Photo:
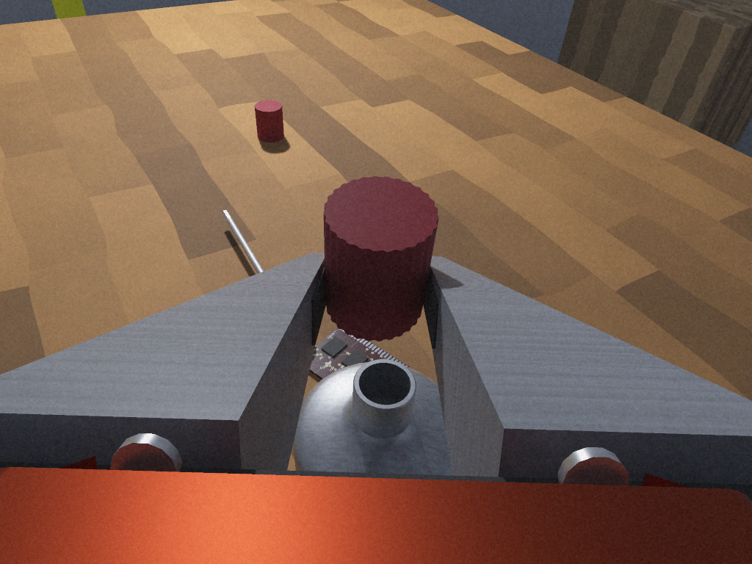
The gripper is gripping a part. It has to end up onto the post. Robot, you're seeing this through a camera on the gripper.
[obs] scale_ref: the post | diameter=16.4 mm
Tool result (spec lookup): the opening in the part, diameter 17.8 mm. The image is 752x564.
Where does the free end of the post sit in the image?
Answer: (384, 383)
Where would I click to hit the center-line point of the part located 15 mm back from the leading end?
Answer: (377, 254)
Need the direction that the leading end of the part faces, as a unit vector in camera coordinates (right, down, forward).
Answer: [-0.05, 0.67, 0.74]
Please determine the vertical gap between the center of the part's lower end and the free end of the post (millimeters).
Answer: 28
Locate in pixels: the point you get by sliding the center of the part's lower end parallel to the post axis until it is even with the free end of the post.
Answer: (368, 380)
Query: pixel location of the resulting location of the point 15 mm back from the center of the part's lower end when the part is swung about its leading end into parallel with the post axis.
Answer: (377, 249)
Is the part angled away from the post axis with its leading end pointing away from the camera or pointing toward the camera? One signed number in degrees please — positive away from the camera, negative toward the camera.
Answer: 5.4
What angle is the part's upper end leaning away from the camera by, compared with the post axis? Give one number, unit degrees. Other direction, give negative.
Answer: -5.4
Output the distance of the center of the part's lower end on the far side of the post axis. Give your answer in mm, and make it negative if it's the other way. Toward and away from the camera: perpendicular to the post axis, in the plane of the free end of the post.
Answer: 0
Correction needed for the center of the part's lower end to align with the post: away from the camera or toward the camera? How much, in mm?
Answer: 0 mm
